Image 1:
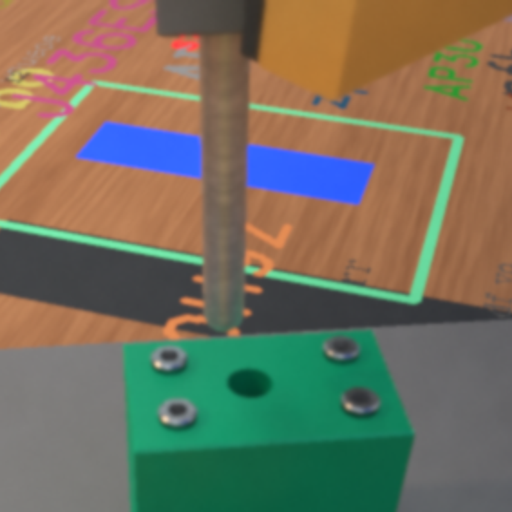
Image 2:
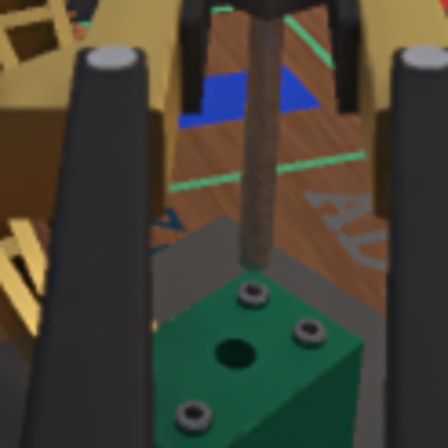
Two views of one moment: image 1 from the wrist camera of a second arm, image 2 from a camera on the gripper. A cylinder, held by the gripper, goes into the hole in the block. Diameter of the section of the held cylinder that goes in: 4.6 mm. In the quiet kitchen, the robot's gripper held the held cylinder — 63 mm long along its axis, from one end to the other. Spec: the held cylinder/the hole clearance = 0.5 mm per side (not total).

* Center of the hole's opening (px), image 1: (249, 383)
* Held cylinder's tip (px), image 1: (223, 326)
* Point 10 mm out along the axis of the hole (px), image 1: (254, 315)
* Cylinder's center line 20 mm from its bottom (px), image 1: (224, 171)
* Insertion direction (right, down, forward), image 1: [-0.01, 0.70, 0.71]
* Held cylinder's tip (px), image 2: (253, 269)
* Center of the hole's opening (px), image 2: (235, 353)
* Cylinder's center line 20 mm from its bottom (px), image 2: (261, 122)
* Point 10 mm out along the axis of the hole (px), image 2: (241, 284)
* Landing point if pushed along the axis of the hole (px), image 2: (247, 335)
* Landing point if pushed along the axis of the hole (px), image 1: (220, 391)
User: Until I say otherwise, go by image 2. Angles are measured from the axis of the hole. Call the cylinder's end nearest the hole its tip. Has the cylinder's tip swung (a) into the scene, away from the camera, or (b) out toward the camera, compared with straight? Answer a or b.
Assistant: b
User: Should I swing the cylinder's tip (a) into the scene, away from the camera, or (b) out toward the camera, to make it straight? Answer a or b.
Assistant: a
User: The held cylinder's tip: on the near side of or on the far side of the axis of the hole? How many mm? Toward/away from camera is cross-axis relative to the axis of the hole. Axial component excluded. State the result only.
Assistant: 4 mm to the far side
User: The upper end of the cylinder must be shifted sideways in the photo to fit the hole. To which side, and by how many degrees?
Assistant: Right, 2°
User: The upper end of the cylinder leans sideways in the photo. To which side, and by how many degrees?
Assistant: Left, 2°
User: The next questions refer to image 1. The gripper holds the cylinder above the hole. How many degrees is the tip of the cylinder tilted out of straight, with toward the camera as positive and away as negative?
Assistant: -6°
